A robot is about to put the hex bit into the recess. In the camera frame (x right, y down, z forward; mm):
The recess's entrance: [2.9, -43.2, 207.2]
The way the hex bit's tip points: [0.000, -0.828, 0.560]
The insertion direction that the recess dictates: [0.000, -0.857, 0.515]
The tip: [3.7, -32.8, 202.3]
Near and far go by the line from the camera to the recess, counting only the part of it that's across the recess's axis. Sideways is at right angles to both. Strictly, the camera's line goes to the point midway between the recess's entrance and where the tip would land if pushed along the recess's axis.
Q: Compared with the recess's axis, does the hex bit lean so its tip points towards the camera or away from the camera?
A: away
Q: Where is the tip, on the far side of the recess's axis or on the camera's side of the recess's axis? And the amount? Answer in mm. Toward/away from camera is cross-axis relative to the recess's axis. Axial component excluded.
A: 1.2 mm to the far side
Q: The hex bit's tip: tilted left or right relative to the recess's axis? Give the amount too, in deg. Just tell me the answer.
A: 0°
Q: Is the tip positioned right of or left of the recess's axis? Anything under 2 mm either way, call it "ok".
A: ok
